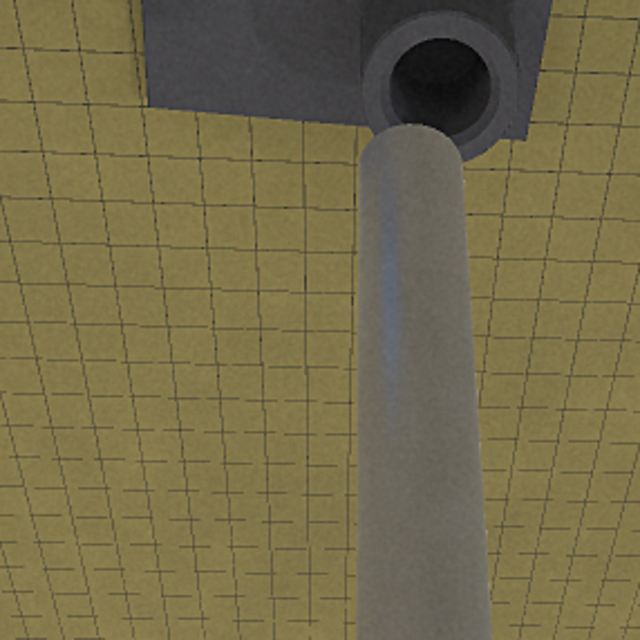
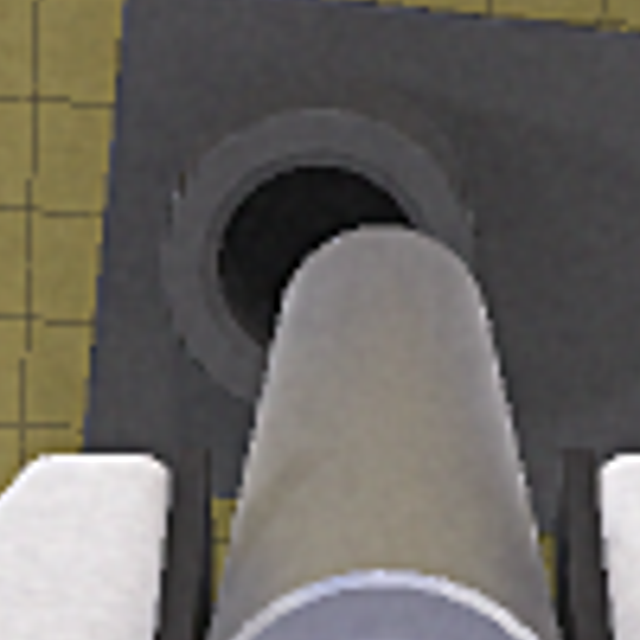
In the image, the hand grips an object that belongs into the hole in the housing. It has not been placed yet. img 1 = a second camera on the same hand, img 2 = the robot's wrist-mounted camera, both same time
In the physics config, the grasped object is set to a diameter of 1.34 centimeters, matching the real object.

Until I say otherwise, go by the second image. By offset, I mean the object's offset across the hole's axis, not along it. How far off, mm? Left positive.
-4.4 mm
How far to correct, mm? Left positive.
4.4 mm
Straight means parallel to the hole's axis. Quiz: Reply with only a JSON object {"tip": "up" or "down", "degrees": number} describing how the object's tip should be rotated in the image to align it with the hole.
{"tip": "up", "degrees": 5}
